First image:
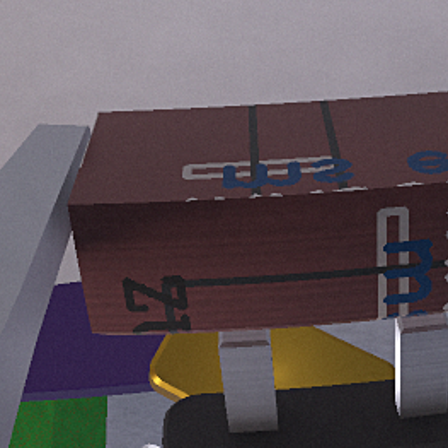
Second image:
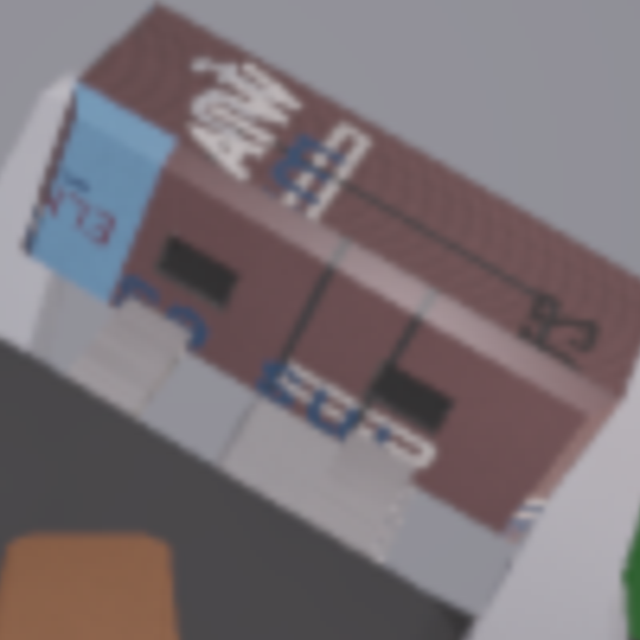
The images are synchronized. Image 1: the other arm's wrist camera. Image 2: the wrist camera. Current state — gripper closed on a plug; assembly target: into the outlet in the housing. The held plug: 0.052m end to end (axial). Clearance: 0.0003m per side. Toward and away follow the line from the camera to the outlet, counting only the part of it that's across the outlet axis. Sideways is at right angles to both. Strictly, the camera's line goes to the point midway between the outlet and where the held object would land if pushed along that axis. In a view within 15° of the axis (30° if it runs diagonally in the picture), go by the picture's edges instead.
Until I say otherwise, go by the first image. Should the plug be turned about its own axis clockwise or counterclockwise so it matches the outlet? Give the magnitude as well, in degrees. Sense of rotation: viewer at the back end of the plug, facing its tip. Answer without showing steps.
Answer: 0°
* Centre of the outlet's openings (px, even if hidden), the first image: (332, 275)
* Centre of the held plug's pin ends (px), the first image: (334, 327)
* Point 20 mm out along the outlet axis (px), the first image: (337, 397)
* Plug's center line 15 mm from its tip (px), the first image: (337, 414)
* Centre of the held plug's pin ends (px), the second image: (266, 391)
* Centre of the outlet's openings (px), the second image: (302, 335)
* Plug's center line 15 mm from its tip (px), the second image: (189, 506)
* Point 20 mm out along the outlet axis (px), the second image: (205, 480)
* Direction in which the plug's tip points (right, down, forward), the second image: [0.44, -0.53, 0.73]
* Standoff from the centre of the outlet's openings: 8 mm
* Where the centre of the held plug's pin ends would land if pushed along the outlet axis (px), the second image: (302, 337)
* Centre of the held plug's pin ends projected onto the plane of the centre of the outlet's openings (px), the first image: (332, 275)
